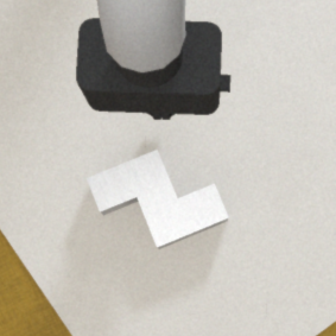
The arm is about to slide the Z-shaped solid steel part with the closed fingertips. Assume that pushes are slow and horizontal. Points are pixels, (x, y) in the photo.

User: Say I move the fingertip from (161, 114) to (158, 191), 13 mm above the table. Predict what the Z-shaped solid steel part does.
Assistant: It slides along with almost no turn.
